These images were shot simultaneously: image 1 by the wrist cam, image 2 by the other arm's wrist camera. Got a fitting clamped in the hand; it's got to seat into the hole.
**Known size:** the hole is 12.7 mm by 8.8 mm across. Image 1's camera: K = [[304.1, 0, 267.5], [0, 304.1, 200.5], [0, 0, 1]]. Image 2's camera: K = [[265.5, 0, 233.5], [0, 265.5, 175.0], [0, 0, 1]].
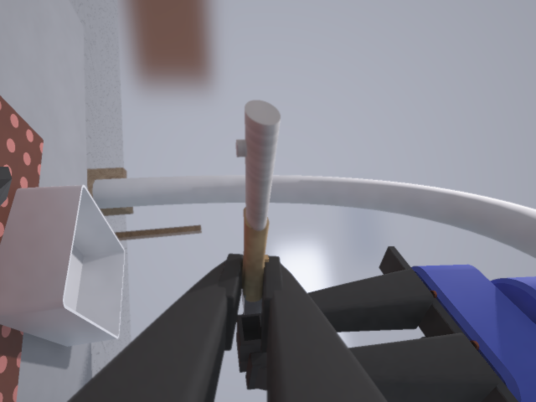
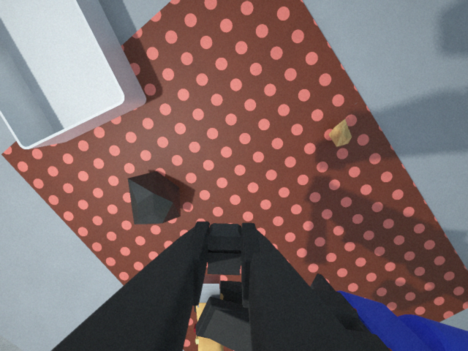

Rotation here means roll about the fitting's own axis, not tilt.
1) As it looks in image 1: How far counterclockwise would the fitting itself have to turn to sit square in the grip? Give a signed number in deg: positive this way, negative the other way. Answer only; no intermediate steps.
-11.3

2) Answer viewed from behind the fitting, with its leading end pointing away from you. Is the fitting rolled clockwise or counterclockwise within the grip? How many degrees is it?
counterclockwise, 11.3 degrees
